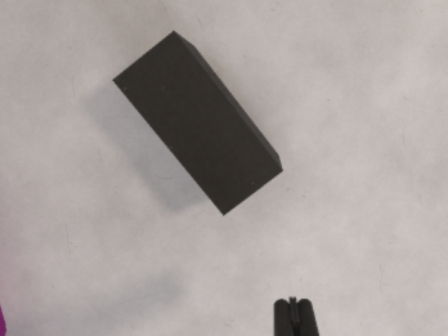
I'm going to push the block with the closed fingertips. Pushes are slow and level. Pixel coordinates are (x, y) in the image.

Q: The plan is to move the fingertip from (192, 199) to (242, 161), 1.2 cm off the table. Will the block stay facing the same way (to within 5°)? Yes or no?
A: No
